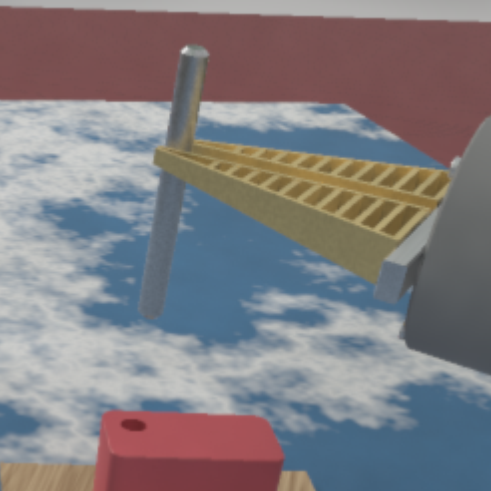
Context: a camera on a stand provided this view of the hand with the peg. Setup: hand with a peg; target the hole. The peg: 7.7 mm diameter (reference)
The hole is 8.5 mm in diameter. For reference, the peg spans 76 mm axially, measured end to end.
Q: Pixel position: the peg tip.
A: [149, 315]
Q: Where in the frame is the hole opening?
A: [133, 425]
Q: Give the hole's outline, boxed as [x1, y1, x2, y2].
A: [120, 418, 147, 431]
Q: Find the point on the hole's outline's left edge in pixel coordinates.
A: [120, 423]
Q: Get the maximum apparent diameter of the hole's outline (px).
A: 27 px
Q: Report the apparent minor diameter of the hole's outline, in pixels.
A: 12 px
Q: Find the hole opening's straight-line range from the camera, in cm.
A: 40.5 cm
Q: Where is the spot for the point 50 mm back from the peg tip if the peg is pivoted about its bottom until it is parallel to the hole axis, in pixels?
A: [173, 144]
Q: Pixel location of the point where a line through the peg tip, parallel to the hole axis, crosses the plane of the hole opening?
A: [135, 421]
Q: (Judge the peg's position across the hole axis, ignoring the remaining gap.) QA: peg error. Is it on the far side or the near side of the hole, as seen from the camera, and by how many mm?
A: Far side, 3 mm
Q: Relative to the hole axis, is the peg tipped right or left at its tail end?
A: Right
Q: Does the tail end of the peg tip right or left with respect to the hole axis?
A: Right
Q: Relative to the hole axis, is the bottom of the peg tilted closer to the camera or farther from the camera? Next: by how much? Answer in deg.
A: Farther, 1°
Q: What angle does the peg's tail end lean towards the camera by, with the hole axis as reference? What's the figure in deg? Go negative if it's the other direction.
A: +1
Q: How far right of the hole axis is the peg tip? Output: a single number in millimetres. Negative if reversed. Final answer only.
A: 0
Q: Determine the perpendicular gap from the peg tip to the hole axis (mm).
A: 3 mm
